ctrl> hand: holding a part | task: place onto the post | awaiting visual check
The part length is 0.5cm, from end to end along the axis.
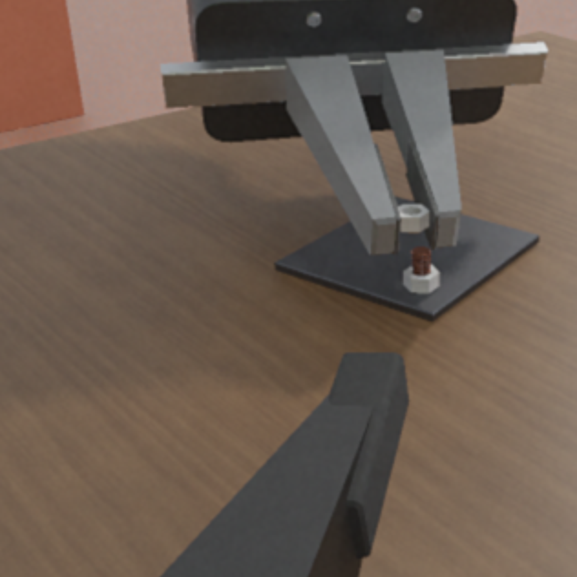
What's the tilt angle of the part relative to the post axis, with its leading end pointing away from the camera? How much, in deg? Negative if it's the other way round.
0.0
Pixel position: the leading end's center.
(411, 226)
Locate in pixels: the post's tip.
(421, 250)
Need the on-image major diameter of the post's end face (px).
19 px
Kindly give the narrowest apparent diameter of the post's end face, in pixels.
8 px
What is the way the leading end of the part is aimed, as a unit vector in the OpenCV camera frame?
[-0.03, 0.89, 0.45]
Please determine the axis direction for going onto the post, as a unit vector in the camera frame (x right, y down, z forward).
[-0.03, 0.89, 0.45]
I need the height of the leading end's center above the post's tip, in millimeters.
8.3 mm
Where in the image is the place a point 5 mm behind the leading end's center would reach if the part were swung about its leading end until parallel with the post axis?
(411, 211)
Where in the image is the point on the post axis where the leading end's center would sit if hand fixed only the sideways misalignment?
(421, 226)
